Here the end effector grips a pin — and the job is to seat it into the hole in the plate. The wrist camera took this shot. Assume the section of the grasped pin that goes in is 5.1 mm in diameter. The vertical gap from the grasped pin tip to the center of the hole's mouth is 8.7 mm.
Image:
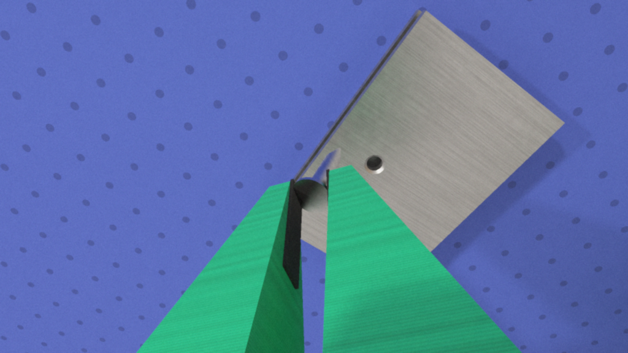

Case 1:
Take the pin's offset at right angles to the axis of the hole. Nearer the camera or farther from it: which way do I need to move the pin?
Farther from it.
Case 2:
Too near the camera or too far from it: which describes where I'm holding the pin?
Too near the camera.
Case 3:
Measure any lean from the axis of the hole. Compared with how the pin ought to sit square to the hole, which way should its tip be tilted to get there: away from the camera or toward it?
Away from the camera
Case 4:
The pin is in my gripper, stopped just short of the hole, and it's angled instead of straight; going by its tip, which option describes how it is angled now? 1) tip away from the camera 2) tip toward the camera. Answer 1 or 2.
2
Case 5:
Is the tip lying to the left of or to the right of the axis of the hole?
left
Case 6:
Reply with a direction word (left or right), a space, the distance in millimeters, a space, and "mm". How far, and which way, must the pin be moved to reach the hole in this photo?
right 10.7 mm
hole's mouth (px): (374, 164)
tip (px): (339, 148)
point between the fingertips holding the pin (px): (314, 185)
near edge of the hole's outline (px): (373, 157)
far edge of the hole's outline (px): (376, 171)
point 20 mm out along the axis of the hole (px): (382, 190)
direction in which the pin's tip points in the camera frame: [0.34, -0.54, 0.77]
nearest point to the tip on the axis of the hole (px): (377, 175)
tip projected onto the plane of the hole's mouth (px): (339, 139)
